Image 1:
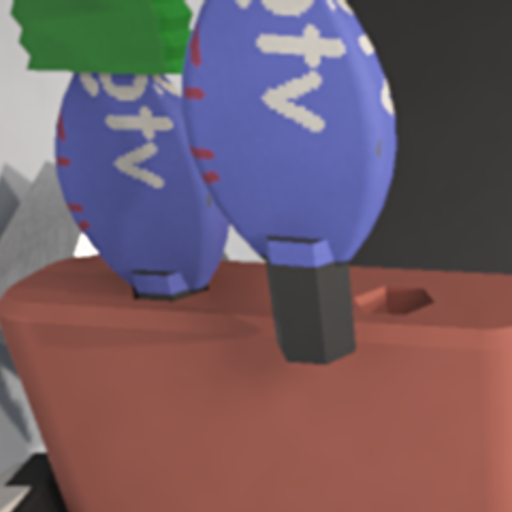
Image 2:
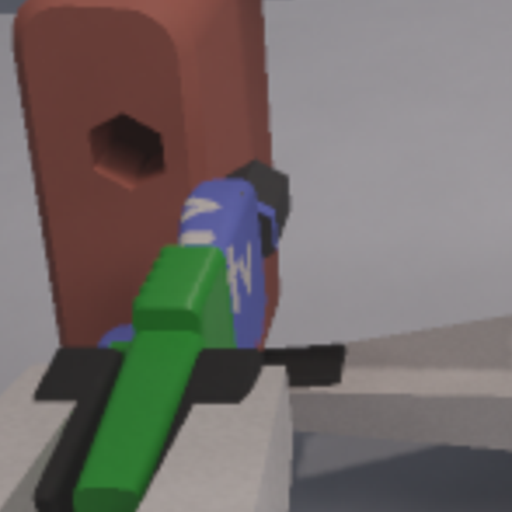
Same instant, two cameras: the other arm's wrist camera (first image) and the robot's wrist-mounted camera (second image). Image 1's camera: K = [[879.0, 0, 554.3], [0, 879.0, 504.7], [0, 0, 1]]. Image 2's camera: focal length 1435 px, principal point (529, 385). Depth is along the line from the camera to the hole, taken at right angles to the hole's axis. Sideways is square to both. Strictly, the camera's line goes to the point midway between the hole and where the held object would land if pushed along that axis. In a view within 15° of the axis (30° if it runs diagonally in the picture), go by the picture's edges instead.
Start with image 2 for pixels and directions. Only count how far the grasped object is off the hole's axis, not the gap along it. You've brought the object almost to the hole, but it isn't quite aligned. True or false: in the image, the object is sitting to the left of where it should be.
False
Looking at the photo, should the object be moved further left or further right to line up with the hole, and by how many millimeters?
Further left, 16 mm
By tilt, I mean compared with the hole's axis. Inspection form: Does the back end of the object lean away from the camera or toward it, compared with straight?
The back end leans 2° toward the camera.
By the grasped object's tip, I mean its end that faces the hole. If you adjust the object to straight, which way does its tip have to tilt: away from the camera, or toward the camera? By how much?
Toward the camera, 2 degrees
